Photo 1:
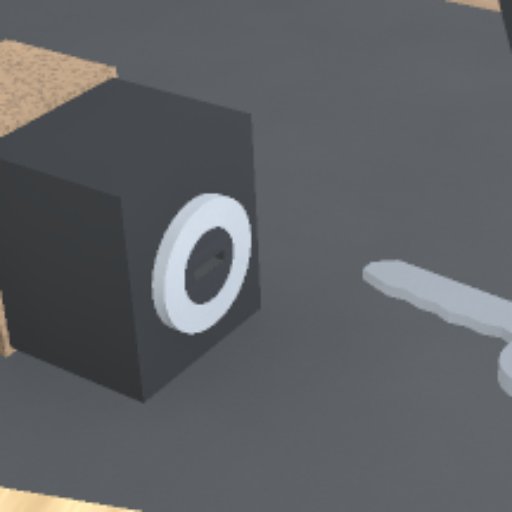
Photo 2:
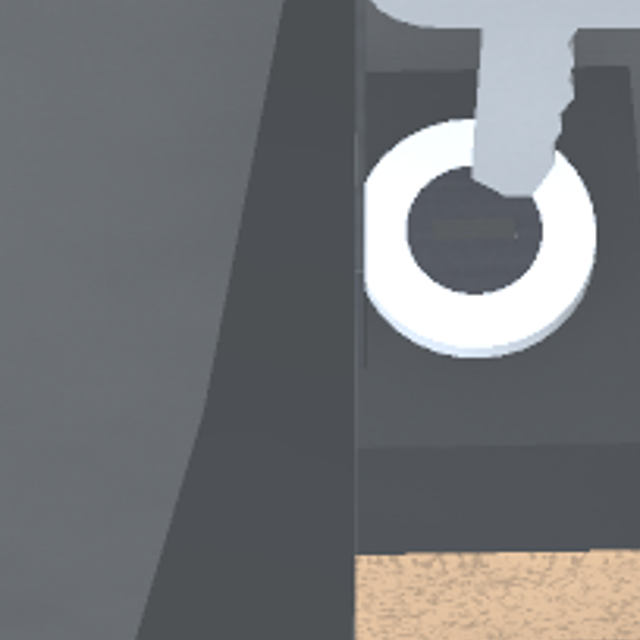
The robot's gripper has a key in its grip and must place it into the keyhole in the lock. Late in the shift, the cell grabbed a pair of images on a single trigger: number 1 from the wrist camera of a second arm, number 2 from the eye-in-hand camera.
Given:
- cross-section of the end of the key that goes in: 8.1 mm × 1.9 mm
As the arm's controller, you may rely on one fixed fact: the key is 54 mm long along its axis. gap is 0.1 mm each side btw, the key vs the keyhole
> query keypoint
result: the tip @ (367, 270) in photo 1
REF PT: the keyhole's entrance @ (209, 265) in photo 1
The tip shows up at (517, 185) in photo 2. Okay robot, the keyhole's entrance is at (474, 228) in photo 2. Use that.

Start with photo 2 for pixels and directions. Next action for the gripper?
Tilt the key's tail end 3 degrees left, pivoting on its tip. Shift the key 4.1 mm left and 12.0 mm away from the camera. Then slide it straight in.
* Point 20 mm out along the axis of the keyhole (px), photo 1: (304, 298)
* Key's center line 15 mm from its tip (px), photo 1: (451, 302)
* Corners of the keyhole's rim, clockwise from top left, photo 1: (194, 271), (223, 249), (224, 260), (195, 282)
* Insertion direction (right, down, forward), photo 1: [-0.81, -0.29, 0.51]
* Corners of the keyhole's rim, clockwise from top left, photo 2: (433, 219), (514, 218), (515, 238), (433, 240)
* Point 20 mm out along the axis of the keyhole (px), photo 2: (472, 136)
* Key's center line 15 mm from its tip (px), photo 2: (527, 97)
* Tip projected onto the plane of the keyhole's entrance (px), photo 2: (516, 343)
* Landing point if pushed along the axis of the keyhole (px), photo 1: (191, 214)
